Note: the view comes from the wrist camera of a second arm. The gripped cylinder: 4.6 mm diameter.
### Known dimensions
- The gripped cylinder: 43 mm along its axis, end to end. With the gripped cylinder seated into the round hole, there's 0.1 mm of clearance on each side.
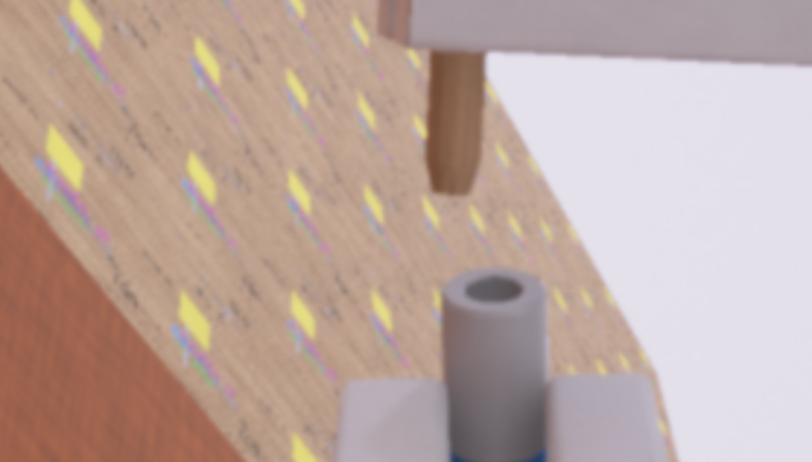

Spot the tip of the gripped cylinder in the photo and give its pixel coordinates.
(451, 192)
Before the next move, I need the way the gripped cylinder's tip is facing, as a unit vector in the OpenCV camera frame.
[-0.05, 0.99, 0.12]
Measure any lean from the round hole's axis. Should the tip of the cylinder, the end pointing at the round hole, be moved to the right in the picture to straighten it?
Yes
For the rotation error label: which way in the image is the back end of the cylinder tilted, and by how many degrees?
Right, 4.7°
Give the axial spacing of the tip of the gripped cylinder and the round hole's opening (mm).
10
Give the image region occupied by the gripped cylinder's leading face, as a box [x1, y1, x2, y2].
[431, 189, 470, 195]
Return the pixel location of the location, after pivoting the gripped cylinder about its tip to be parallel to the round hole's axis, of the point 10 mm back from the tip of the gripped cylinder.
(447, 76)
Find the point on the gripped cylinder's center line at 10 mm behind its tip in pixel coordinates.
(457, 69)
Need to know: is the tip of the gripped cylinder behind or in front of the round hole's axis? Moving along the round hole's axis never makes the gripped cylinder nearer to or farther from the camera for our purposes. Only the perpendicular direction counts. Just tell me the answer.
In front
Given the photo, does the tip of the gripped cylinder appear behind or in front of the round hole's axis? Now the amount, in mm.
2 mm in front
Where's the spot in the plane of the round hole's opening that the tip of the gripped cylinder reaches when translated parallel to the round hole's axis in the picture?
(454, 300)
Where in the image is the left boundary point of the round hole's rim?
(464, 289)
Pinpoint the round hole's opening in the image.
(493, 288)
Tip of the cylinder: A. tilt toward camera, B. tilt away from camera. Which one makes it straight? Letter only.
B
